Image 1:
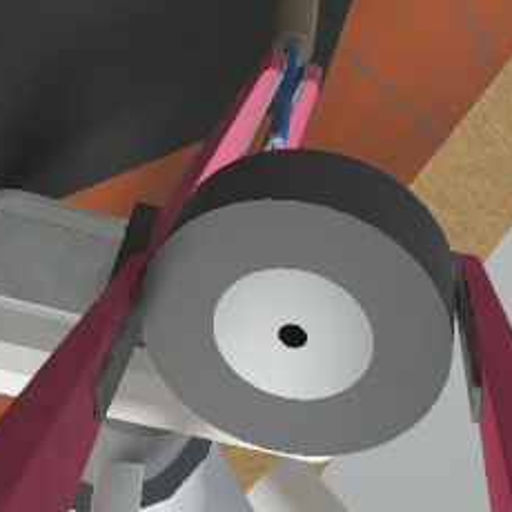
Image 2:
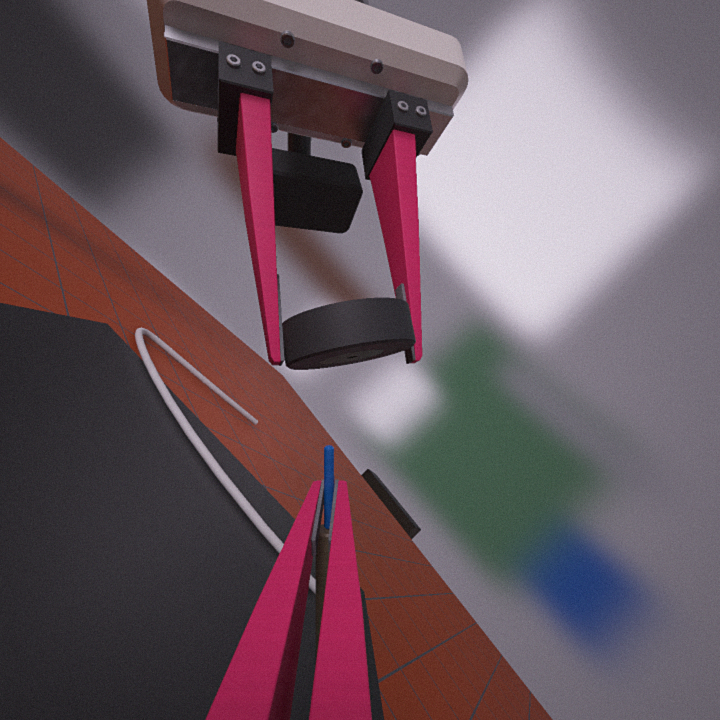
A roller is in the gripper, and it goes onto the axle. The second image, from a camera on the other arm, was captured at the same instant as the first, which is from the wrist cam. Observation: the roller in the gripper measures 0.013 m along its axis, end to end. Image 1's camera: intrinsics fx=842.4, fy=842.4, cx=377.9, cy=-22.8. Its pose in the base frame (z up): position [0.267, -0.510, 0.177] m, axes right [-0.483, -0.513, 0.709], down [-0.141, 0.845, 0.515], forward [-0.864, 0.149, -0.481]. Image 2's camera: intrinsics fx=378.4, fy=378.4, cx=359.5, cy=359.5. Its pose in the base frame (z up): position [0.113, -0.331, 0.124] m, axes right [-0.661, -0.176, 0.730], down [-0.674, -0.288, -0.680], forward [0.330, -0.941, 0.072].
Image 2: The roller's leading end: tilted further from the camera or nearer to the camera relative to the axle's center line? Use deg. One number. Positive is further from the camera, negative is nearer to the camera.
-8
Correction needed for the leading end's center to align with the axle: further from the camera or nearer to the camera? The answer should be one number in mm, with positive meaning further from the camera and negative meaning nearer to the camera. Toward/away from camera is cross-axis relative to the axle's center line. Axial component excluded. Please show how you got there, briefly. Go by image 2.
Image 2: leading end at (351, 357), axle at (328, 445)
Image 1: leading end at (311, 271), axle at (278, 140)
Let g be the gap along the axis, d the offset away from image 2's camera, and s the offset to the right in image 2
s ≈ 7.6 mm
In image 2 it looks 28.6 mm out along the axis: 0.97 g + 0.24 d - 0.01 s = 28.6
In image 1 it looks 18.5 mm out along the axis: 0.68 g - 0.73 d + 0.12 s = 18.5
Solving: g = 28.9 mm, d = 2.8 mm
So: -2.8
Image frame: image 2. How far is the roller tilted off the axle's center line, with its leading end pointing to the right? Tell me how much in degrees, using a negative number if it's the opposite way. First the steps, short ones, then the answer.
Leading end at (351, 357)
10 mm back along its center line: (346, 328)
If it were straight, that would be at (351, 327)
The difference has a component of 5.3 px to the left
At about 3.0 px/mm, that's 5.3 / 3.0 = 1.8 mm
Its back end leans asin(1.8 / 10) = 10° that way, so its leading end points to the right
So: 10
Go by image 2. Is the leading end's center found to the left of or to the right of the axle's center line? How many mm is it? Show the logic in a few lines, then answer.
Leading end at (351, 357), axle at (328, 445)
Gap along the axis ≈ 28.9 mm
Pushed straight on, it lands at (351, 443)
Its miss has a component of 22.9 px to the right
Scale that way ≈ 3.03 px/mm
Offset = 22.9 / 3.03 = 7.6 mm
So: right, 7.6 mm
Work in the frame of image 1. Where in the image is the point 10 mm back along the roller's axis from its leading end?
(297, 319)
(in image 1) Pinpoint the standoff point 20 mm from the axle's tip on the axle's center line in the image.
(265, 226)
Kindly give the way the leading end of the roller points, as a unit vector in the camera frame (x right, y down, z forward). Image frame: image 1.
[0.12, -0.34, 0.93]
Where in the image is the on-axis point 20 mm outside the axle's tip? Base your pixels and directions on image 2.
(328, 384)
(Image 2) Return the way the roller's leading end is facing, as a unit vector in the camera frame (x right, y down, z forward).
[0.19, 0.98, -0.11]
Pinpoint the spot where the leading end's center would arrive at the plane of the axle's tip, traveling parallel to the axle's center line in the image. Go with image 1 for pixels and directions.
(322, 140)
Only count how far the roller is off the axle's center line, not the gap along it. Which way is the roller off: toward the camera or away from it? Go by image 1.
Toward the camera, 1.1 mm.
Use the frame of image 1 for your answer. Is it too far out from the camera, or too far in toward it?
Too far in toward the camera, 1.1 mm.
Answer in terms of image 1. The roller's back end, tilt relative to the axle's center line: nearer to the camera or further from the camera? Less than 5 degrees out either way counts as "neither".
nearer
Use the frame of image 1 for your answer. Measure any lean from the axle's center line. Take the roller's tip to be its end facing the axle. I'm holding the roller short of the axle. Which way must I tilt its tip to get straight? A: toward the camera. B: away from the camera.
A
